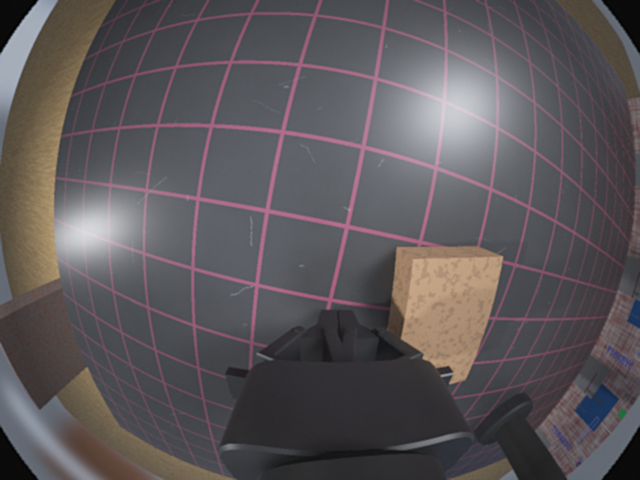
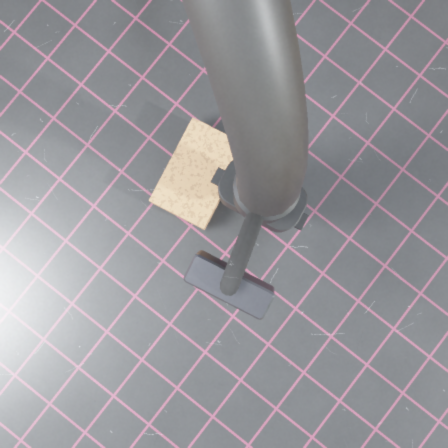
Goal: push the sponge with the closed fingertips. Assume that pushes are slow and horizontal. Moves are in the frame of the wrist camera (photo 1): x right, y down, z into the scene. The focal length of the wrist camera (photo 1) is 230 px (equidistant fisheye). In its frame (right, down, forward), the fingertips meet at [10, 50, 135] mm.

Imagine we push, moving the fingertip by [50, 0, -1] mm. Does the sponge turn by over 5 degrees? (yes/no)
no
